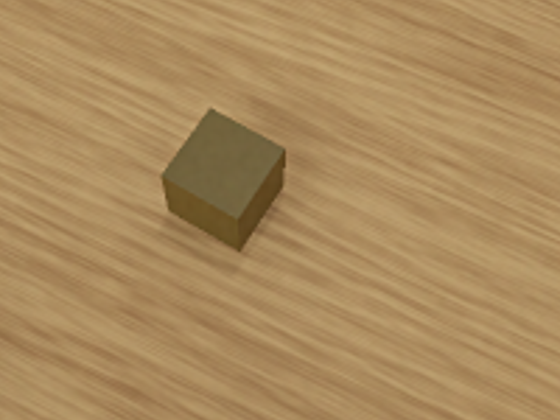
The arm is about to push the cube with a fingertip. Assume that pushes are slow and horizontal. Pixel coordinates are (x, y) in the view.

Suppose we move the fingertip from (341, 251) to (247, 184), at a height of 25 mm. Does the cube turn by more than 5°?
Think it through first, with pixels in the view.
In the view, it goes mostly left.
The center of mass is at (225, 180). Projected to the push's height, it's at (224, 168).
The push's line passes through the center of mass.
Pushing left, through the center of mass, slides it with almost no turn.
Answer: No
